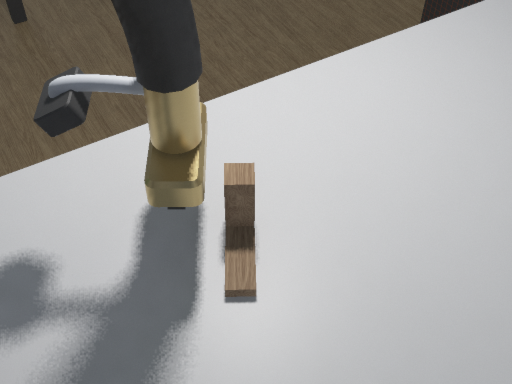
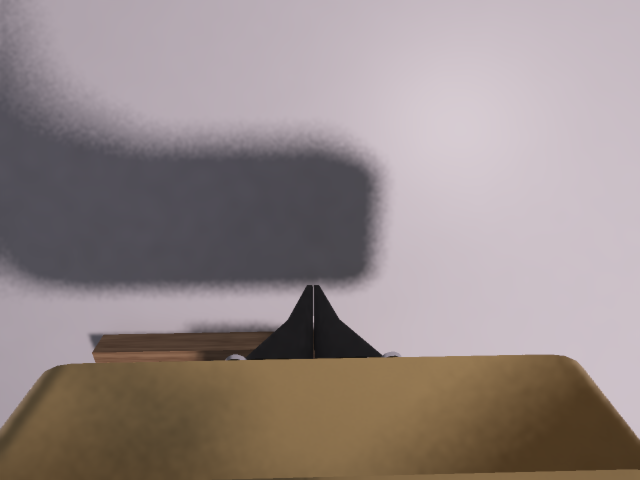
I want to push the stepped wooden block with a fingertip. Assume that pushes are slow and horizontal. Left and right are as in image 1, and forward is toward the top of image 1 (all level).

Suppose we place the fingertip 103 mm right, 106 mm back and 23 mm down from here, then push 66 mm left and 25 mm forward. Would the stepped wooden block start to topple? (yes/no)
no
